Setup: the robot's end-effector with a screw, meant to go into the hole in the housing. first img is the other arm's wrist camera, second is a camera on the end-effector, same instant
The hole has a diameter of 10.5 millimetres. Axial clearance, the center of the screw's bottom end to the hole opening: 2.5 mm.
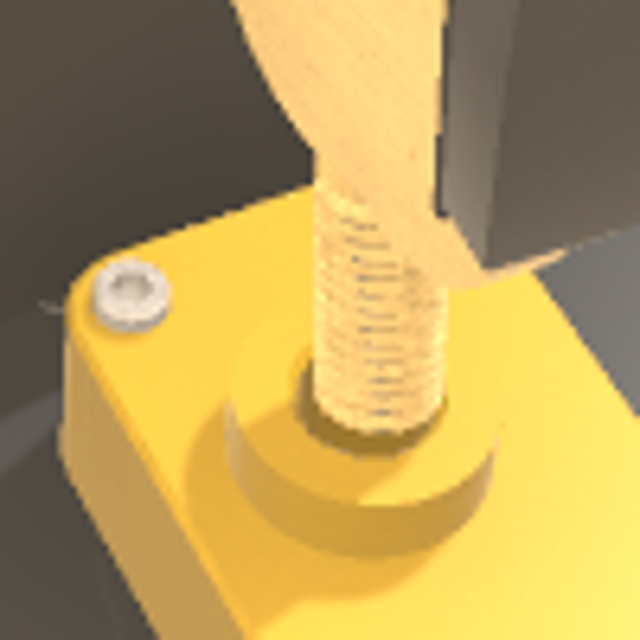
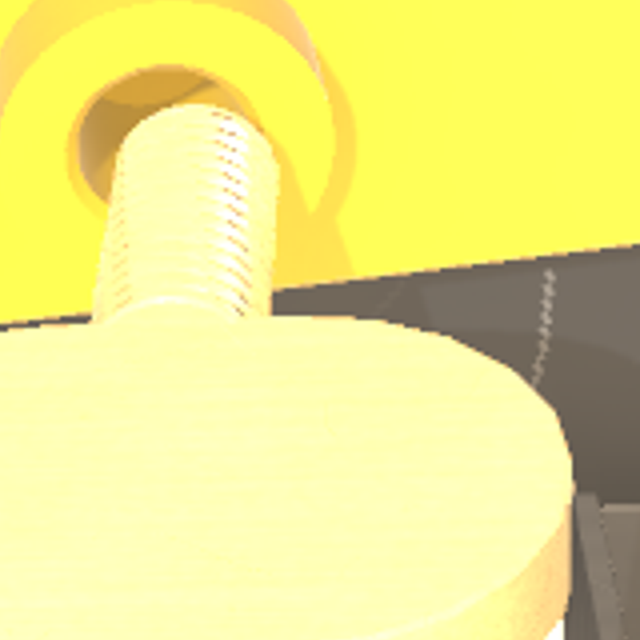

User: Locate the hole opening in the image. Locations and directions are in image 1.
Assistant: (366,392)
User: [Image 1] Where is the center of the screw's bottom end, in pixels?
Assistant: (378,388)
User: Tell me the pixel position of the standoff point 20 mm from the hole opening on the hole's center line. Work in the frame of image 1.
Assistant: (390,217)
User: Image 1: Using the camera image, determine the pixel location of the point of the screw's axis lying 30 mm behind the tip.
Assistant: (386,71)
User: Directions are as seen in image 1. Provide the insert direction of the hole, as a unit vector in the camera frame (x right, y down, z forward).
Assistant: [-0.01, 0.75, 0.67]
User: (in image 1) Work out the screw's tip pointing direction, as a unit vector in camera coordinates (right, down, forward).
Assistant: [0.04, 0.84, 0.55]
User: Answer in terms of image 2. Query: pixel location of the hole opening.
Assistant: (165,152)
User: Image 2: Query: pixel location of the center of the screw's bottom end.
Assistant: (196,172)
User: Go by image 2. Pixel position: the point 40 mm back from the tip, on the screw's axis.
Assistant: (152,579)
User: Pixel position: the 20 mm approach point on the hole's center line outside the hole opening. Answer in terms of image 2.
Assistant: (198,334)
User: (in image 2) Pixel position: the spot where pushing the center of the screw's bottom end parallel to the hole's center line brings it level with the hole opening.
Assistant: (192,151)
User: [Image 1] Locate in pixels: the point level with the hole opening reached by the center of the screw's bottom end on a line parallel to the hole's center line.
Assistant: (375,409)
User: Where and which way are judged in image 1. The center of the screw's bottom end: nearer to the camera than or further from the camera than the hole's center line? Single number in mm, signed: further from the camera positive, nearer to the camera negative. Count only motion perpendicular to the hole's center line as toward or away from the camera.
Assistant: -1.4
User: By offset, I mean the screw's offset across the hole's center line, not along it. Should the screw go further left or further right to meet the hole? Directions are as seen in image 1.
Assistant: left
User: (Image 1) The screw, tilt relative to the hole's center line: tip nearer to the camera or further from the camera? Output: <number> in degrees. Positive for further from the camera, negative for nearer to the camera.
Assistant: -8
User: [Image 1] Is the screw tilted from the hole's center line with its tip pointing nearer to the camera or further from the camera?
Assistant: nearer
